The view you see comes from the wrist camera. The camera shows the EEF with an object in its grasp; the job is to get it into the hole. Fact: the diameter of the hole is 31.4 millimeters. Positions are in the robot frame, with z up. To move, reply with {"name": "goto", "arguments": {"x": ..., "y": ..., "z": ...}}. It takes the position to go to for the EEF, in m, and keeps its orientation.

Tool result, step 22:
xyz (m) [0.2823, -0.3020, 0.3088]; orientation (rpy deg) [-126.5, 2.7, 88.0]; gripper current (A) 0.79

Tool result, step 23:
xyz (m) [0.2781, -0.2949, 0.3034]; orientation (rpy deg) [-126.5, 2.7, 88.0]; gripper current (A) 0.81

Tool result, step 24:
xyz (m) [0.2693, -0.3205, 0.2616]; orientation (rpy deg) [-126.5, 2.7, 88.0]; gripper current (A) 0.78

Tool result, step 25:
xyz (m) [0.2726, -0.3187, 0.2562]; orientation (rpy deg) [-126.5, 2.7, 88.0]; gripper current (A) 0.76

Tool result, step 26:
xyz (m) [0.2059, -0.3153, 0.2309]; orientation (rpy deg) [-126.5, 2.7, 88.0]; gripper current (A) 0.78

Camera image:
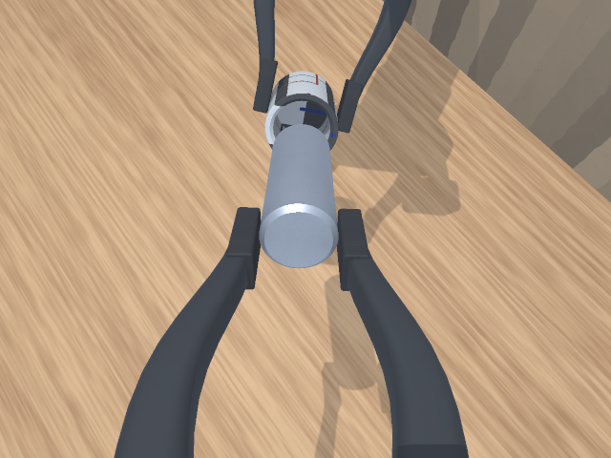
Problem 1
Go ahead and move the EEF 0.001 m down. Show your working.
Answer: Now at [0.2059, -0.3153, 0.2309]
Move by [0.0000, 0.0000, -0.0010]
x: 0.2059 + 0.0000 = 0.2059
y: -0.3153 + 0.0000 = -0.3153
z: 0.2309 - 0.0010 = 0.2299
=> {"name": "goto", "arguments": {"x": 0.2059, "y": -0.3153, "z": 0.2299}}
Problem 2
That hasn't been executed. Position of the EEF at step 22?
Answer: [0.2823, -0.3020, 0.3088]
